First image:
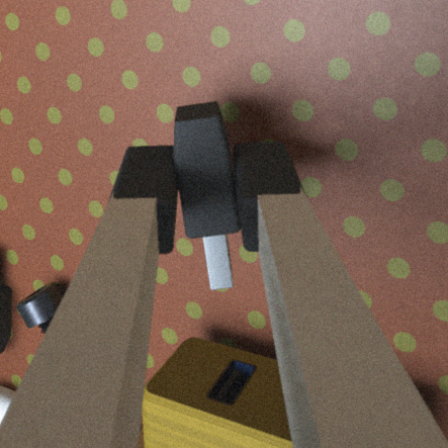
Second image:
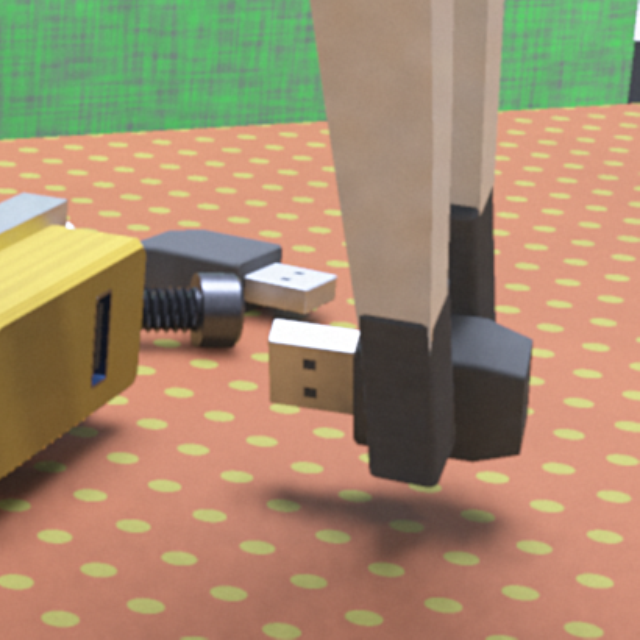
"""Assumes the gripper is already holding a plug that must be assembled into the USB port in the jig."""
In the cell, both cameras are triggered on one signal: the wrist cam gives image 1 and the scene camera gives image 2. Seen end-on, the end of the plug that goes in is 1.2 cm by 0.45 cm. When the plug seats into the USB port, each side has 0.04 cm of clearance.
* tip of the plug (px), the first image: (221, 275)
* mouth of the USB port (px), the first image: (232, 381)
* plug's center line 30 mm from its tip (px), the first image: (200, 131)
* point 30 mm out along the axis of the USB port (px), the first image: (229, 250)
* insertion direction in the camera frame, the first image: [0.04, 0.97, 0.23]
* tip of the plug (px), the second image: (271, 361)
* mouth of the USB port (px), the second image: (101, 338)
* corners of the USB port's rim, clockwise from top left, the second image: (97, 299), (111, 291), (105, 377), (91, 386)
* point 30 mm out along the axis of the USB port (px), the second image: (306, 376)
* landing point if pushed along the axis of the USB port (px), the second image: (105, 331)
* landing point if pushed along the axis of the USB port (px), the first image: (224, 381)
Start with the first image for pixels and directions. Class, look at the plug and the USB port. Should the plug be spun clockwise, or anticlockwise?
clockwise
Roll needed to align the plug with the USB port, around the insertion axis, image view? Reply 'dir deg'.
cw 27
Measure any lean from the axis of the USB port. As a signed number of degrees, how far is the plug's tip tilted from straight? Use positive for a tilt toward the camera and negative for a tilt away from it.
+3°
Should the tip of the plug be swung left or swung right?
It should be swung left.
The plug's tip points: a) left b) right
b
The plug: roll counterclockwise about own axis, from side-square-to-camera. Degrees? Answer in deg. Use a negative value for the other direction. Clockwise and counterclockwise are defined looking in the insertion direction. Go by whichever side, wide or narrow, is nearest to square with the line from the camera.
-2
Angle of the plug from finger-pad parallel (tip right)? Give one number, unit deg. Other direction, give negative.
6
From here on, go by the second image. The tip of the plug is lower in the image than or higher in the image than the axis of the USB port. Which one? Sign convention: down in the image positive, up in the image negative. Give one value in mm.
-1
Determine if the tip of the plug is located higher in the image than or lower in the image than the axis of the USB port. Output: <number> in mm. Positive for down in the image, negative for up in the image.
-1
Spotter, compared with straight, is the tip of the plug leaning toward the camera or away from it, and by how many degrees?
Toward the camera, 7°
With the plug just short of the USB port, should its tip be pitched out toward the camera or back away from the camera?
Back away from the camera
